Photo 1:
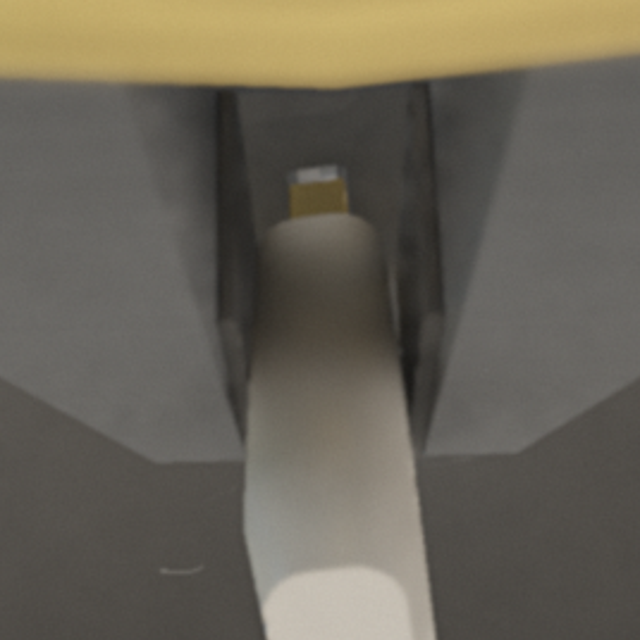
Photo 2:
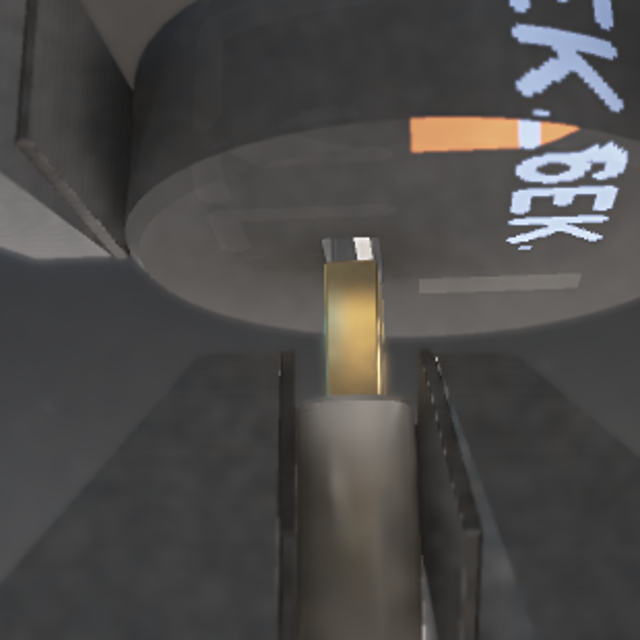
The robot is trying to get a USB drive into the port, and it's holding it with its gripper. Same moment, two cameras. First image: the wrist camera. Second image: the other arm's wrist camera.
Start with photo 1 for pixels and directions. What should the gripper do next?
It's lined up and straight, so guide it straight in.
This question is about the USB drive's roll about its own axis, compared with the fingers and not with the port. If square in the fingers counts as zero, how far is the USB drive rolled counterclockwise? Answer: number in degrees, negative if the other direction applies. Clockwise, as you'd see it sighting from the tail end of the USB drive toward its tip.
6
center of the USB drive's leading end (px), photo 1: [326, 243]
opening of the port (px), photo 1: [326, 234]
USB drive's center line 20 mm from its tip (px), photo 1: [332, 372]
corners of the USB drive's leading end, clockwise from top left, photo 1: [288, 183], [343, 175], [362, 301], [310, 308]
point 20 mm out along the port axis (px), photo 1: [330, 357]
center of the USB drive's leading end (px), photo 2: [354, 281]
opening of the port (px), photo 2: [354, 261]
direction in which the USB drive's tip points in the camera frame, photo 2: [-0.02, -0.91, 0.42]
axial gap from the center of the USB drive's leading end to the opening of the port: 1.8 mm
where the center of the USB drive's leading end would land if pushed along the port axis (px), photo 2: [354, 261]
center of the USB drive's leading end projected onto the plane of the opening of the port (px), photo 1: [326, 234]
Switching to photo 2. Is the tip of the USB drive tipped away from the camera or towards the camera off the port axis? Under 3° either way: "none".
none
